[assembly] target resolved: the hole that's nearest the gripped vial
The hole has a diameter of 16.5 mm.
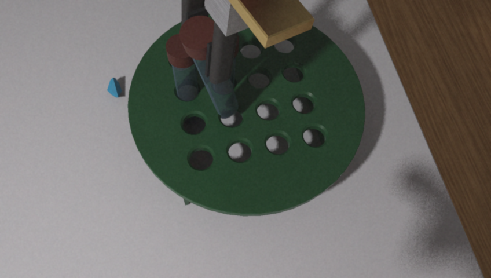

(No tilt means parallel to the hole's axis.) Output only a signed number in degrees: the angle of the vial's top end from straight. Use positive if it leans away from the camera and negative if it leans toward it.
-7
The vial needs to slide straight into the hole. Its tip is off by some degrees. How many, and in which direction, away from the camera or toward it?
7 degrees, away from the camera.
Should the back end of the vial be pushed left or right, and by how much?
Right, 9°
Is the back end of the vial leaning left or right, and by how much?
Left, 9°
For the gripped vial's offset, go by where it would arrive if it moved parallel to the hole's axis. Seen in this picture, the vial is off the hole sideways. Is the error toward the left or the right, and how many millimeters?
Toward the left, 3.3 mm
